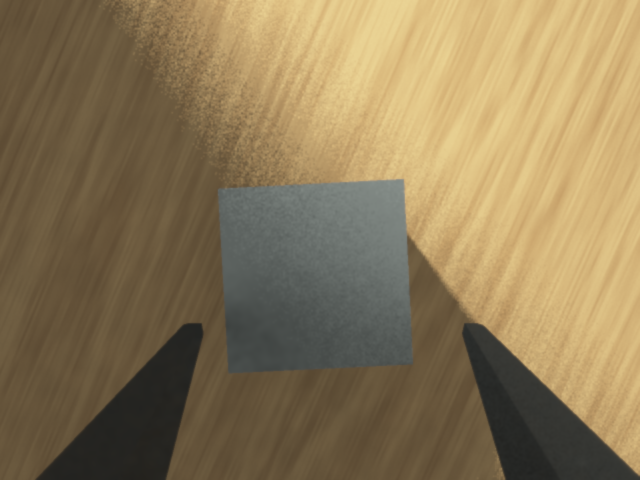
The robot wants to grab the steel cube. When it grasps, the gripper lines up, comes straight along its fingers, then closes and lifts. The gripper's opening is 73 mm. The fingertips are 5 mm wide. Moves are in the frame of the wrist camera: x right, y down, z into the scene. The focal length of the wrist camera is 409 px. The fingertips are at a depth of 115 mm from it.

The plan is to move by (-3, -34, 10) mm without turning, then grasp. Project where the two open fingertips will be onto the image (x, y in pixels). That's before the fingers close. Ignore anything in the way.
(201, 210) and (440, 210)

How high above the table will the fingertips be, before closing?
53 mm

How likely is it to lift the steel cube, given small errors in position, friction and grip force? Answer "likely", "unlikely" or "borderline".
borderline
